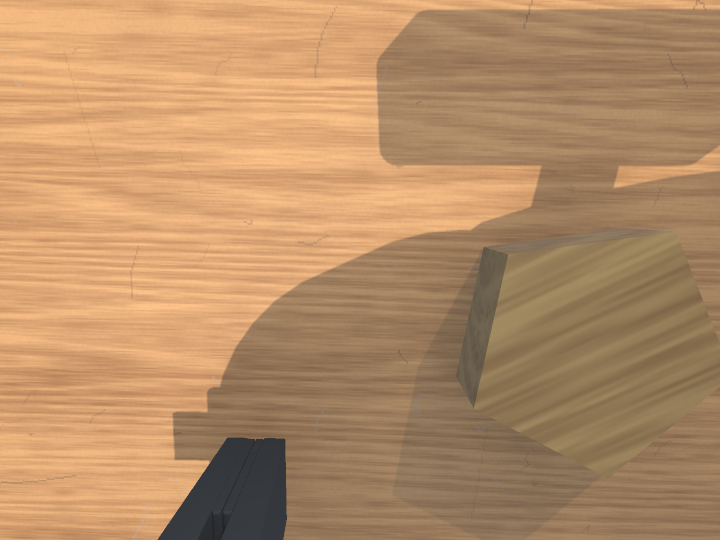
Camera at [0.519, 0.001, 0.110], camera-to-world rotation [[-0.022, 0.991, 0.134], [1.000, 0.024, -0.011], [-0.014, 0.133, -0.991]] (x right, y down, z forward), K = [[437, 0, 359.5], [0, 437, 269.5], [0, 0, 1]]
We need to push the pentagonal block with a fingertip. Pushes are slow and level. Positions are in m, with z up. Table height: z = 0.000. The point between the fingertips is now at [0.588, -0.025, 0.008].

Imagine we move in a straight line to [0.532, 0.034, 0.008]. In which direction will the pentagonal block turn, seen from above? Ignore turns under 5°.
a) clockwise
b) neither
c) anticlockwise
a

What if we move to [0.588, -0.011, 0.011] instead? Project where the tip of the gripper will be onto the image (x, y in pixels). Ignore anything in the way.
[307, 490]

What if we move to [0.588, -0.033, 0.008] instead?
[224, 478]
